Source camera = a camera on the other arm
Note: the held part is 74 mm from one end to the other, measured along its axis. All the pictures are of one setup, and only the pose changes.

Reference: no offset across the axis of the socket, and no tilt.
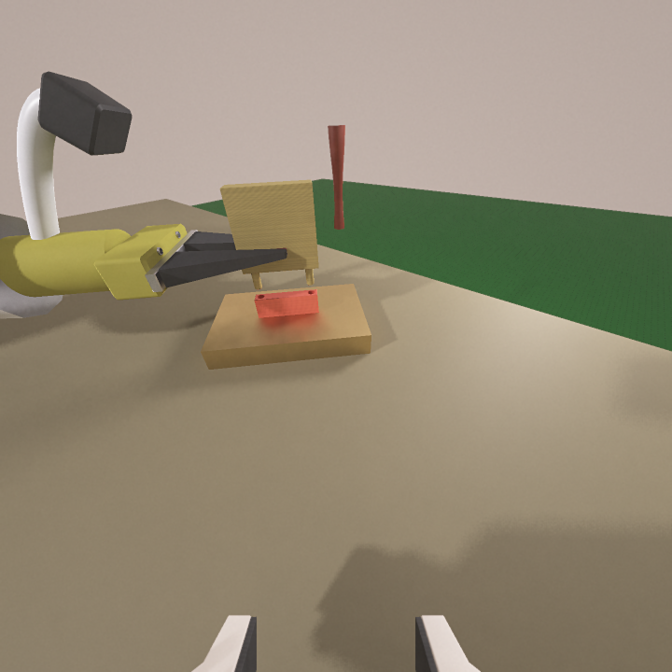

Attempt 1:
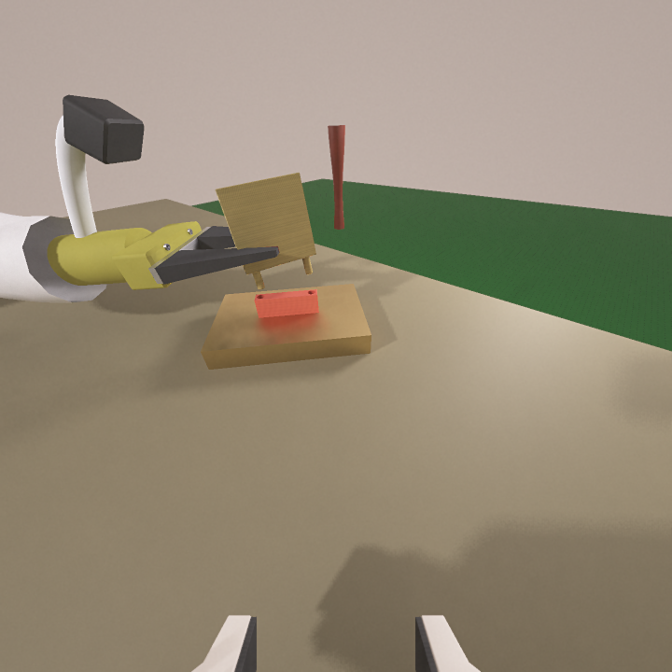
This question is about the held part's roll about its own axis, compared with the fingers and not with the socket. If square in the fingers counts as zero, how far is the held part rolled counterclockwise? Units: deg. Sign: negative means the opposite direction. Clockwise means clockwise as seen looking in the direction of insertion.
30
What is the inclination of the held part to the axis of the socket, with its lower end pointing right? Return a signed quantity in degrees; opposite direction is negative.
6
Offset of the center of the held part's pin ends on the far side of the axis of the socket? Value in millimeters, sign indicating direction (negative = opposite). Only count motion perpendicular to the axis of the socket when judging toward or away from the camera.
7.1
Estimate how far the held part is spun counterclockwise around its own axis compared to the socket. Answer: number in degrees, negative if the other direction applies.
19
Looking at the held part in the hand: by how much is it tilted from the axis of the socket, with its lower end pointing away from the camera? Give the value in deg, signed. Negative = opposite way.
-7
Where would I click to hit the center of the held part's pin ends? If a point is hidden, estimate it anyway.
(286, 280)
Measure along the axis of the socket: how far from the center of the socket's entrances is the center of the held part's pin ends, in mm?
8.9 mm

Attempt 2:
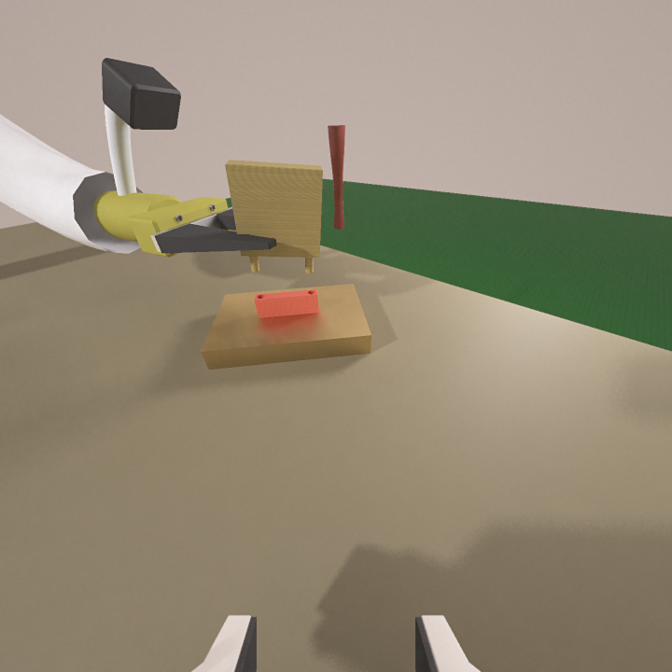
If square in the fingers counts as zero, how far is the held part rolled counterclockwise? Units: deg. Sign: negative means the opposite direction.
30
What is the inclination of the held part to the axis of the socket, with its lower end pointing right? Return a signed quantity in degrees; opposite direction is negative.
-5
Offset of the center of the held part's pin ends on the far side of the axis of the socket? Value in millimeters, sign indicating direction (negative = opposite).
3.8
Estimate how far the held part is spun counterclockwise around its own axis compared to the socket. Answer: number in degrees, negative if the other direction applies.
0
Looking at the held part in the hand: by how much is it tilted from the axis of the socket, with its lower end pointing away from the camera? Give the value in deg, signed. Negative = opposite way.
6
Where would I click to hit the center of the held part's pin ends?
(282, 271)
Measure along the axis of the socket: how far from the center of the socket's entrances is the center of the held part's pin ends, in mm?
18.9 mm
